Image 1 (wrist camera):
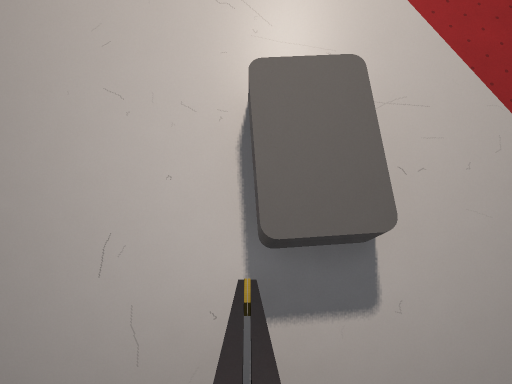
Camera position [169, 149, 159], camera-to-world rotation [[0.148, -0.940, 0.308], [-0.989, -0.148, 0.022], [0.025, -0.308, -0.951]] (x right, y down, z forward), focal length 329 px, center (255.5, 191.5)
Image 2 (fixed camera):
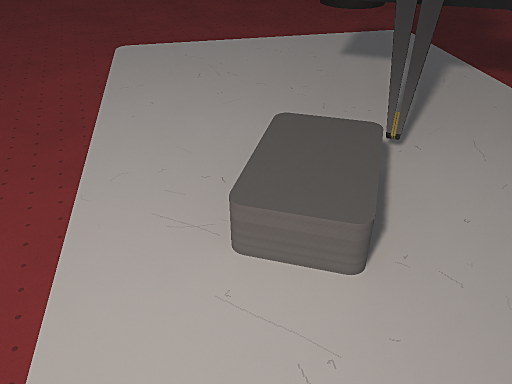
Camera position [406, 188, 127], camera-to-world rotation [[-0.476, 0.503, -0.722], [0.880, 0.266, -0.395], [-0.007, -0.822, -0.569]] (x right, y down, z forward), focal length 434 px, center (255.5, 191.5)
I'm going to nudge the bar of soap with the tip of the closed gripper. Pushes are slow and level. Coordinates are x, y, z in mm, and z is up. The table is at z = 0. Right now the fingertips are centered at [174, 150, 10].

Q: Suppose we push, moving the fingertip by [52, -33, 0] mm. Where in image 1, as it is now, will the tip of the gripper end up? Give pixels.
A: [331, 184]

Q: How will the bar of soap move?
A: It slides, and turns counterclockwise by about 15° (seen from above).

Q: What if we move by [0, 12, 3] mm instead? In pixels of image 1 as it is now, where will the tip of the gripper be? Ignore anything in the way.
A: [220, 280]

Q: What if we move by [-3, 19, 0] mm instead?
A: [202, 283]

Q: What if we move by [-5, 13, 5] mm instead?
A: [213, 291]
